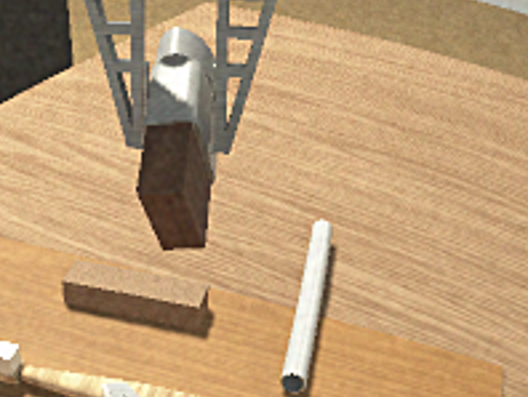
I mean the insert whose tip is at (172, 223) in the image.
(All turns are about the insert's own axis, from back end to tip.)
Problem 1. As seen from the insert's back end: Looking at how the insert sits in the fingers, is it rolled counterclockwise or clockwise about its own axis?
Clockwise
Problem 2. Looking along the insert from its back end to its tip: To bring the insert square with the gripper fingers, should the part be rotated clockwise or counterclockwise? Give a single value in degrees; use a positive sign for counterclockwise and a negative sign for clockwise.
11
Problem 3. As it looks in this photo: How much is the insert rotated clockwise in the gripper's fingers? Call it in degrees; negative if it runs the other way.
-11
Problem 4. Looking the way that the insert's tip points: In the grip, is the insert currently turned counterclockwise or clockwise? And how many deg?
11° clockwise
